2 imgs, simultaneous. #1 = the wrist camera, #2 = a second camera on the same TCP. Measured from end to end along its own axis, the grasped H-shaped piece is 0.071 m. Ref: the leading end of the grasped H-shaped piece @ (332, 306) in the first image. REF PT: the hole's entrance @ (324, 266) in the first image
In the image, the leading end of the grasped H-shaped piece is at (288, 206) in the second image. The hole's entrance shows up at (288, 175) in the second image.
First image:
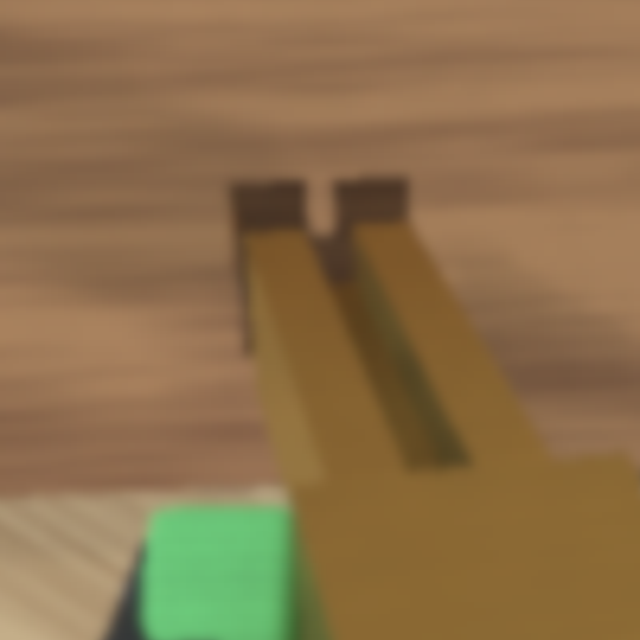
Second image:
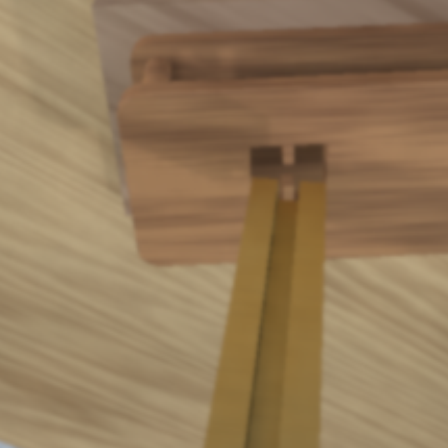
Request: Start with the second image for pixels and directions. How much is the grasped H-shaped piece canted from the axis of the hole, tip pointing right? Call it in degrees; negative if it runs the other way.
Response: 9
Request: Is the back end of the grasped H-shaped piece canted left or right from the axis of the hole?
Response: left
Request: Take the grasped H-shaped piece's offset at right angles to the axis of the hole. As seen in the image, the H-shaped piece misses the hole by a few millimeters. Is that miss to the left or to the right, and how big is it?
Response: To the left, 0.8 mm
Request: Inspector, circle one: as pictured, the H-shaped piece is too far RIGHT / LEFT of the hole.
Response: Left
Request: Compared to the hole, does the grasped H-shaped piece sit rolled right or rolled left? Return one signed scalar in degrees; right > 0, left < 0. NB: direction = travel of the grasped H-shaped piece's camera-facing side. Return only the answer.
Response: 1
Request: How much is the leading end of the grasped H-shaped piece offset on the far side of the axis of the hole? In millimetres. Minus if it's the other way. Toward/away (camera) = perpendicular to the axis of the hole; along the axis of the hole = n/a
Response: -0.5
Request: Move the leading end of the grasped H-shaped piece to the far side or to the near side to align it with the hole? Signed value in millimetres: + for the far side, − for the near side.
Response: 0.5
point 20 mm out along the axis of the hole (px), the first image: (314, 358)
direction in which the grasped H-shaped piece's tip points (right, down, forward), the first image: [-0.21, -0.46, 0.86]
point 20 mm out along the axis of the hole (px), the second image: (301, 263)
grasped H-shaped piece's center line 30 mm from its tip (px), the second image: (272, 373)
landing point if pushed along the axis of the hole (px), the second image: (284, 174)
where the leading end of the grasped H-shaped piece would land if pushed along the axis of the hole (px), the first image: (335, 271)
